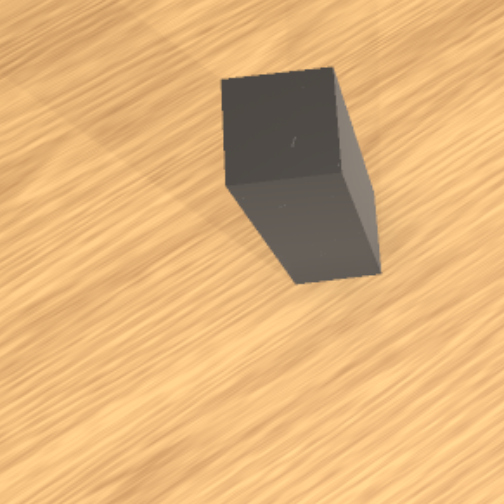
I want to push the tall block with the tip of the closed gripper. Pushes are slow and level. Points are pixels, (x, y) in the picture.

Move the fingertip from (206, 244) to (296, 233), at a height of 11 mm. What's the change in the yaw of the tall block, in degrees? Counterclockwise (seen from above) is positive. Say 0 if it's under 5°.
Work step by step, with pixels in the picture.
In the picture, it goes mostly right.
The center of mass is at (312, 189). Projected to the push's height, it's at (331, 230).
The push's line passes through the center of mass.
Pushing right, through the center of mass, slides it with almost no turn.
Answer: 0
